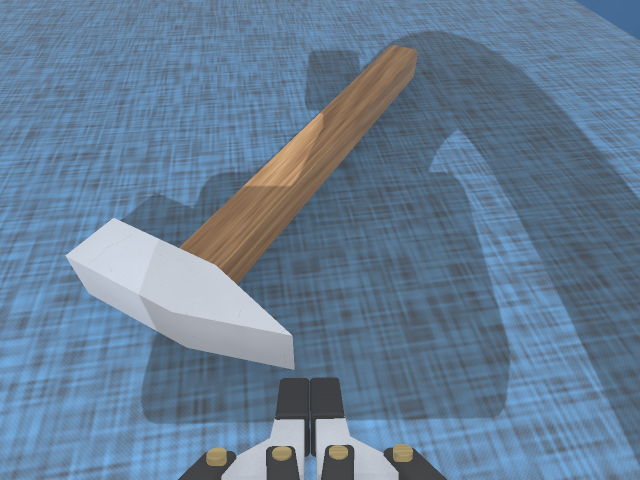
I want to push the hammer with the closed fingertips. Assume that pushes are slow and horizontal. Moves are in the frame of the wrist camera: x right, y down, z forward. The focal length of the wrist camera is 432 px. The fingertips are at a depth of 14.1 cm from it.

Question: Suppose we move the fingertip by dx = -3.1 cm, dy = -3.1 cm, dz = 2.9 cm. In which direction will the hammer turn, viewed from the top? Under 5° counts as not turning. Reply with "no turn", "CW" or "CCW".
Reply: CCW
